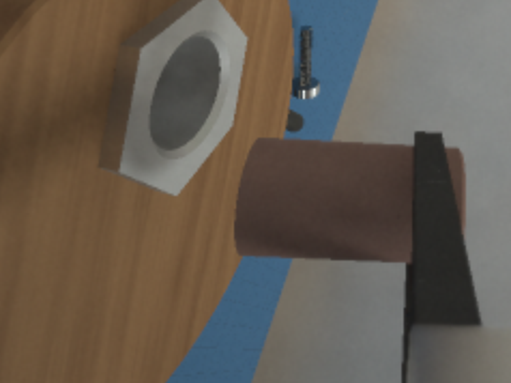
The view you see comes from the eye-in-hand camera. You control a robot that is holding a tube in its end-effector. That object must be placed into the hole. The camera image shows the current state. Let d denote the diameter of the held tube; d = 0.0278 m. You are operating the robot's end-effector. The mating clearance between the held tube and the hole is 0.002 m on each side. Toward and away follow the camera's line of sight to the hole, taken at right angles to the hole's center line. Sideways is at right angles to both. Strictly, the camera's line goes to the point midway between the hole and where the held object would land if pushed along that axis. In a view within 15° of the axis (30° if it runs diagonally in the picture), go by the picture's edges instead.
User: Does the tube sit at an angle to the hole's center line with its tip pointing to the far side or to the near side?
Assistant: near side

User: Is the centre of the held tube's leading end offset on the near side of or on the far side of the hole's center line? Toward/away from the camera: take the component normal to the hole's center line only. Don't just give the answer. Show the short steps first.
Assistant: Tip at (252, 194), hole at (194, 93)
Gap along the axis ≈ 26.4 mm
Pushed straight in, it lands at (160, 172)
Its miss has a component of 4.3 px to the near side
Scale that way ≈ 2.02 px/mm
Offset = 4.3 / 2.02 = 2.1 mm
=> near side
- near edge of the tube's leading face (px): (237, 194)
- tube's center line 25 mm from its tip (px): (350, 198)
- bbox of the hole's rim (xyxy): [155, 37, 226, 151]
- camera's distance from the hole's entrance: 16.2 cm
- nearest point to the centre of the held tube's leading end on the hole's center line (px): (280, 111)
